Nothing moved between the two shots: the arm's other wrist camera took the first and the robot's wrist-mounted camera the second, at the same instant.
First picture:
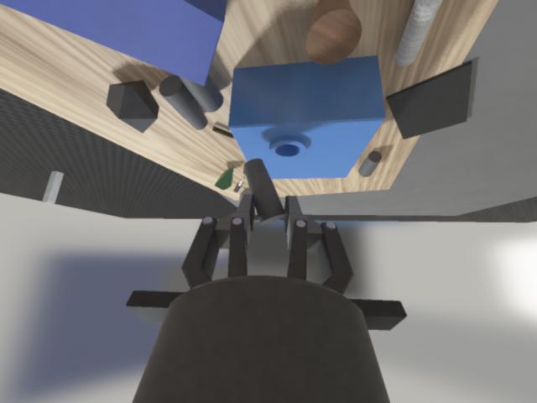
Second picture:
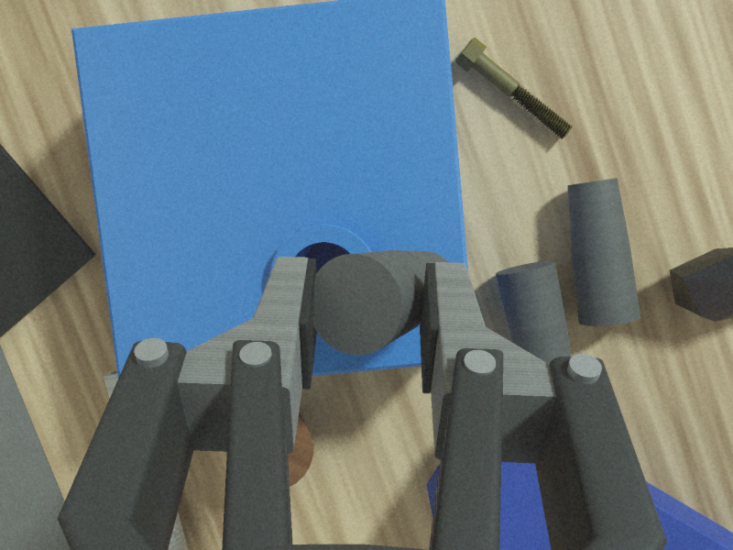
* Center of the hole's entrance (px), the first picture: [287, 150]
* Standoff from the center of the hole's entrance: 10.0 mm
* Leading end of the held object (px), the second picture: [425, 281]
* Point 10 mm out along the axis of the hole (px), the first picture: [287, 164]
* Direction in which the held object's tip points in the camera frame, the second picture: [0.38, -0.10, 0.92]
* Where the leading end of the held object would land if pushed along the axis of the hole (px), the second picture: [422, 277]
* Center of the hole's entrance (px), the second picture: [324, 278]
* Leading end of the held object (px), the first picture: [253, 164]
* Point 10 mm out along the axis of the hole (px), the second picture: [320, 282]
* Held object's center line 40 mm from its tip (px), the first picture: [273, 219]
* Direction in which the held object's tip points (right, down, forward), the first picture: [-0.33, -0.91, 0.25]
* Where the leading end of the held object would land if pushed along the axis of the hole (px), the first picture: [253, 150]
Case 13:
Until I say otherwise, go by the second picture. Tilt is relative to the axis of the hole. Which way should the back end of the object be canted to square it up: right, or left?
It should be canted right.
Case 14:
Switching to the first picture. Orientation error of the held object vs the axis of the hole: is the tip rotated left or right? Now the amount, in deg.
Left, 21°
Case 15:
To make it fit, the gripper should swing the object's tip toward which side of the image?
Right
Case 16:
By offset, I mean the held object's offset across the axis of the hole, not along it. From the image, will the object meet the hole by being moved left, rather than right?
No
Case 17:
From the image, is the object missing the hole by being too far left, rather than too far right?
Yes
